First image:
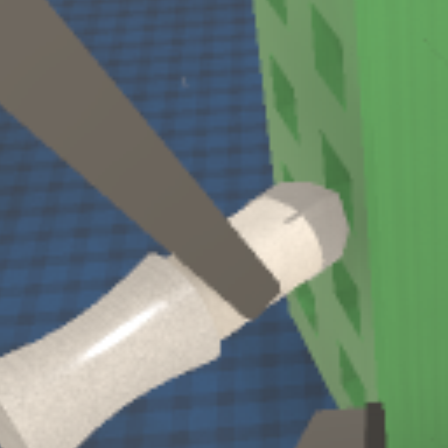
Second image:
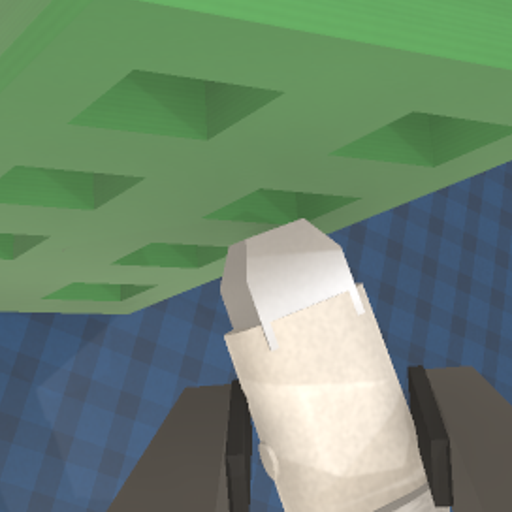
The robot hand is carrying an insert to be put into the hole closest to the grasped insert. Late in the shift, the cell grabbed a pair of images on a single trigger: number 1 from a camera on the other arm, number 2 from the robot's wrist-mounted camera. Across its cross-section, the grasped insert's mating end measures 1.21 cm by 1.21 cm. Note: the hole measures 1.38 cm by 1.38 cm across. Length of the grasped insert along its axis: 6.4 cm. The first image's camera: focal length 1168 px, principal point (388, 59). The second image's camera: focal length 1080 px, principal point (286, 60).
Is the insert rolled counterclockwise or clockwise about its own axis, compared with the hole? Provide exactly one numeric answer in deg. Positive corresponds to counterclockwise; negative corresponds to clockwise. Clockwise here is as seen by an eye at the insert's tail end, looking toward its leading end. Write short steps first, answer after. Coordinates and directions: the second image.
Across its leading end, its midline runs from (237, 242) to (293, 222)
Matched to the hole, that would run from (240, 241) to (289, 223)
So it's rolled about 16° counterclockwise
=> 16
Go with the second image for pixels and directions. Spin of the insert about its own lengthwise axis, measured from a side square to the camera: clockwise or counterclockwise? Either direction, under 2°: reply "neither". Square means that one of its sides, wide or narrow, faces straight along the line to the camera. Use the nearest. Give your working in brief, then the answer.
Across its leading end, its midline runs from (237, 242) to (293, 222)
Square to the camera, that would run from (236, 243) to (295, 221)
So it's rolled about 18° clockwise
=> Clockwise
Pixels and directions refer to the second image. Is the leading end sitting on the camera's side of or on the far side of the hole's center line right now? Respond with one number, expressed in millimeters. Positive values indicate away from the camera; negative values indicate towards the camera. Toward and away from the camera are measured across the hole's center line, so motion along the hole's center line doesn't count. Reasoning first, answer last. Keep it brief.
The second image: leading end at (265, 232), hole at (280, 208)
The first image: leading end at (330, 205), hole at (337, 182)
Let g be the gap along the axis, d the offset away from the second image's camera, and s the offset to the right in the second image
s ≈ -1.9 mm
In the second image it looks 2.7 mm out along the axis: 0.97 g + 0.24 d = 2.7
In the first image it looks 3.5 mm across the axis (down is positive): 0.99 d + 0.17 s = 3.5
Solving: g = 1.8 mm, d = 3.9 mm
=> 3.9
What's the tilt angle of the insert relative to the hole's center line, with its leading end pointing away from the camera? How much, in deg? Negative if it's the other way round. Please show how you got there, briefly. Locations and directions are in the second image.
If it were straight, the insert would be seen about 77° from end-on
It's seen about 89° from end-on
Its tail end leans 89 - 77 = 12° away from the camera, so its leading end points towards the camera
=> -12
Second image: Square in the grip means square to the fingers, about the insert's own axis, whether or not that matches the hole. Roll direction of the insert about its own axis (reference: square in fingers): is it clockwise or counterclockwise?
Clockwise
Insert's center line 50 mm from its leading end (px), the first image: (86, 370)
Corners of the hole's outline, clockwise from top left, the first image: (320, 129), (350, 175), (354, 236), (325, 189)
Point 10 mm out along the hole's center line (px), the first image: (283, 199)
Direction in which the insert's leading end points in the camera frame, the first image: [0.72, -0.43, 0.55]
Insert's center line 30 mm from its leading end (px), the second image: (354, 479)
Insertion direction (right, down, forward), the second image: [-0.07, -0.93, 0.37]
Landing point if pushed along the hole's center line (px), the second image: (264, 217)
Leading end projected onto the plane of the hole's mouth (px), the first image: (340, 202)
